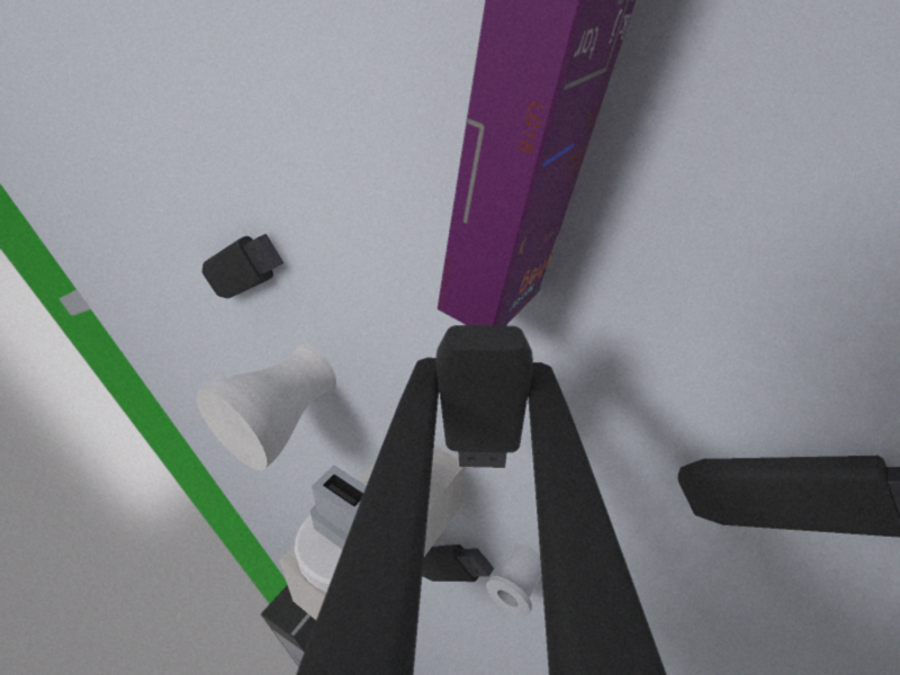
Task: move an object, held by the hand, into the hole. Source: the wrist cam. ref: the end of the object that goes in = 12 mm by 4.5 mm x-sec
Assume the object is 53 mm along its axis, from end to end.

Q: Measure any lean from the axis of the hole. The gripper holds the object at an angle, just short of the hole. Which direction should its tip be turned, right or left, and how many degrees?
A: Left, 6 degrees
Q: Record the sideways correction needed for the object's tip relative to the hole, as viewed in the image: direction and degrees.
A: Left, 6°
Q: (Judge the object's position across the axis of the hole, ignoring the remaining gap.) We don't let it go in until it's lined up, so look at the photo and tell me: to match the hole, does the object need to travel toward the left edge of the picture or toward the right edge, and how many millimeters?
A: Toward the left edge, 37.7 mm
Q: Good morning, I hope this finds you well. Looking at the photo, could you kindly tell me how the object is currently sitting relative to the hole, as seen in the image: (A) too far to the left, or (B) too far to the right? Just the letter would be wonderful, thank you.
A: B
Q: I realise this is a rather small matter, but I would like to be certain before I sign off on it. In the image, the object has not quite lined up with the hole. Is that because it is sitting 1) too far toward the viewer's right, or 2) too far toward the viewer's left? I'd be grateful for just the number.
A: 1
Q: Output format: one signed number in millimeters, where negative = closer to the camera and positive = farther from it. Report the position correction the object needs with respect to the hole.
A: 5.3
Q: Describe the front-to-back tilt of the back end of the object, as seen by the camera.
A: Leaning toward the camera
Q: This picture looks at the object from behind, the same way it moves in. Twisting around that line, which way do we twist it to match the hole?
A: Clockwise.
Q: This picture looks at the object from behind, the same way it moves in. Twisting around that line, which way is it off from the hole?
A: Counterclockwise.
